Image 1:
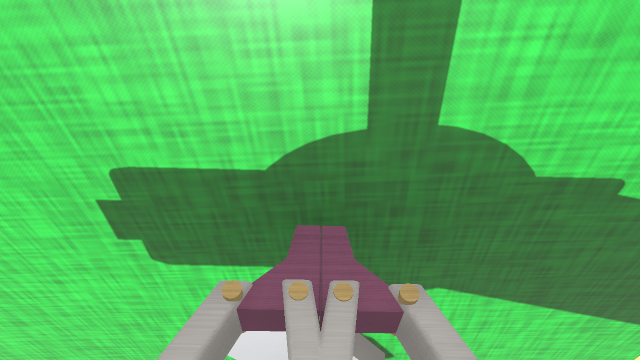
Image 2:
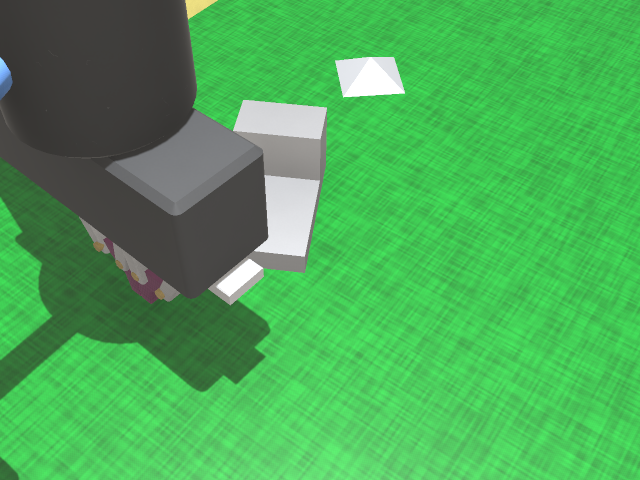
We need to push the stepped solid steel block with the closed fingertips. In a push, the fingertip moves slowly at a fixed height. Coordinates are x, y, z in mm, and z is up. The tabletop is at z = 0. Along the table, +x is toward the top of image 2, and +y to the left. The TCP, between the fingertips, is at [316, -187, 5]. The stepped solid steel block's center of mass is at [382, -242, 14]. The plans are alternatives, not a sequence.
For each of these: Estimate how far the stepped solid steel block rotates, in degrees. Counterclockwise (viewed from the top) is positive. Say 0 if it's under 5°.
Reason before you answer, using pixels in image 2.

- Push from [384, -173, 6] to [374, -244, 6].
Center of mass: [277, 176]
Path: [143, 183] to [282, 198]
Looking along the push, its line passes 7 mm right of the center of mass.
Pushing on the right turns it counterclockwise.
Answer: 39

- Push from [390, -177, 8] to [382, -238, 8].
Center of mass: [277, 176]
Path: [153, 171] to [270, 183]
The line of the push goes through the center of mass.
That leaves almost no lever to turn it.
Answer: 0

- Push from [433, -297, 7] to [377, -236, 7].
Center of mass: [277, 176]
Path: [381, 123] to [267, 193]
The line of the push goes through the center of mass.
That leaves almost no lever to turn it.
Answer: 0
